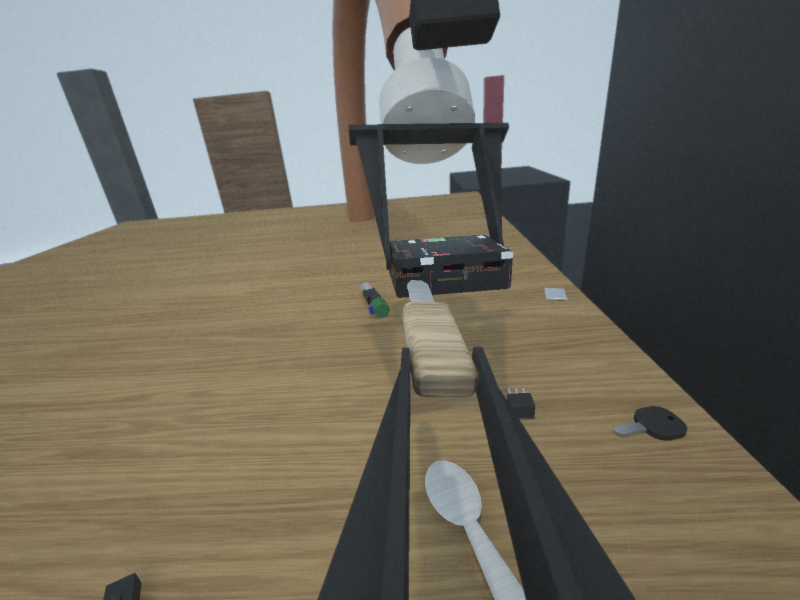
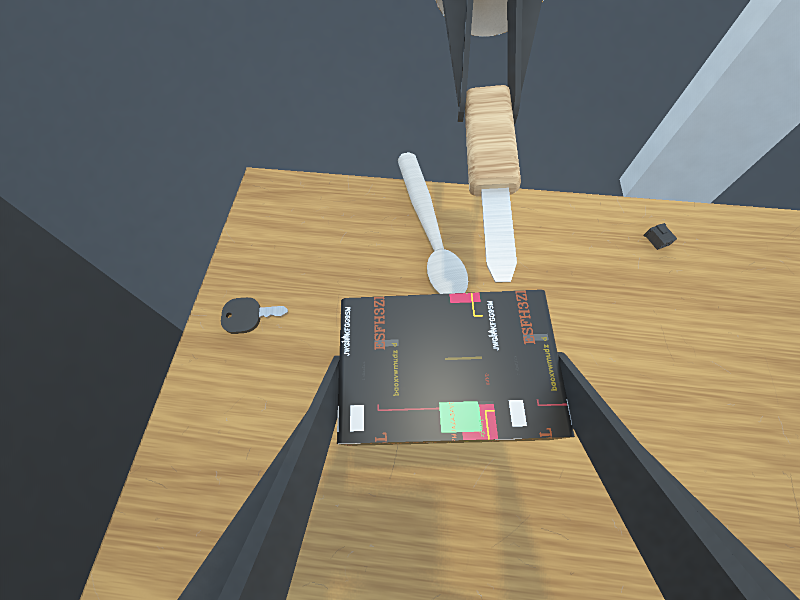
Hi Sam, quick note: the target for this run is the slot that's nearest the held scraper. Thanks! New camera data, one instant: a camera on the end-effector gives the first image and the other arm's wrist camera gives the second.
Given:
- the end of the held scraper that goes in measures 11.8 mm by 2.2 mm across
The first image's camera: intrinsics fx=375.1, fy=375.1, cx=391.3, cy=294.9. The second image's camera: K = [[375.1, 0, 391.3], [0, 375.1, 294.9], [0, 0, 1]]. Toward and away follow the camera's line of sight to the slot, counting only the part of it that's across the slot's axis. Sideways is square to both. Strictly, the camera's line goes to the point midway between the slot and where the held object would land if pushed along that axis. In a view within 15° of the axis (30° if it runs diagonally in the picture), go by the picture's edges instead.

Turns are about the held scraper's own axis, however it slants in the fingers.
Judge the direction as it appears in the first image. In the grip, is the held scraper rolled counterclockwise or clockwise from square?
Clockwise

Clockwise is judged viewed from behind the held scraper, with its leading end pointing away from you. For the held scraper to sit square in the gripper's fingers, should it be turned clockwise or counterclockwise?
Counterclockwise
